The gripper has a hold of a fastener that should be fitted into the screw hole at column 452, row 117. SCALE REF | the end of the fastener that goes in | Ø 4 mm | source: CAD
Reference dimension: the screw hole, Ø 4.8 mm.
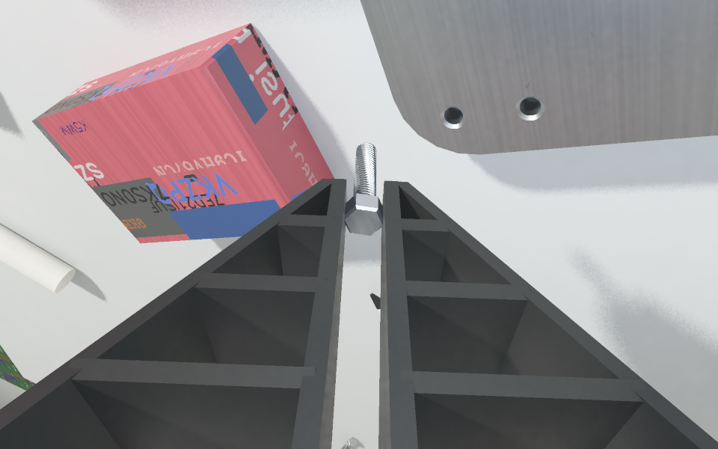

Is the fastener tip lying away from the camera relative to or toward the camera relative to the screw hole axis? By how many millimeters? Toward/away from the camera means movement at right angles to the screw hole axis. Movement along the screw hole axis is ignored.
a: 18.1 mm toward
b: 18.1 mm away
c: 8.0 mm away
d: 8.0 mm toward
d
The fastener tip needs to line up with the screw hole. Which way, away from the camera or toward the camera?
Away
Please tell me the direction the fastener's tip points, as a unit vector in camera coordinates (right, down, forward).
[0.03, -0.69, 0.72]
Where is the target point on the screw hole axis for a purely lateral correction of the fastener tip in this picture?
(413, 208)
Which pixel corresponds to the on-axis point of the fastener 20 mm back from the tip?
(363, 222)
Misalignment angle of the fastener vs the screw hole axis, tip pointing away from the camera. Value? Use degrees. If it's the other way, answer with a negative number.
9
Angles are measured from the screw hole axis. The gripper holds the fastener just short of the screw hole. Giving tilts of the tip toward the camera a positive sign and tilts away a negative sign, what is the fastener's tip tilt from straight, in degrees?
-9°
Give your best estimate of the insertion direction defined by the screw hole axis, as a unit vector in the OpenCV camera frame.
[0.35, -0.68, 0.64]
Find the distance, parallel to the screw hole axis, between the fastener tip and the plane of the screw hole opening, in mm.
34.0 mm
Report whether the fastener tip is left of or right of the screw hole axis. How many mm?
Left, 13.4 mm
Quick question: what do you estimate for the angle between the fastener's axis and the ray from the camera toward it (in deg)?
35 degrees
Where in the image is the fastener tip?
(366, 150)
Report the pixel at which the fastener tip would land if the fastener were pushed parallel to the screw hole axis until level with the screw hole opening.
(416, 66)
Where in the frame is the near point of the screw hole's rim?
(456, 110)
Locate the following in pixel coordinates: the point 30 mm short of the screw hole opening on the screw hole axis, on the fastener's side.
(418, 195)
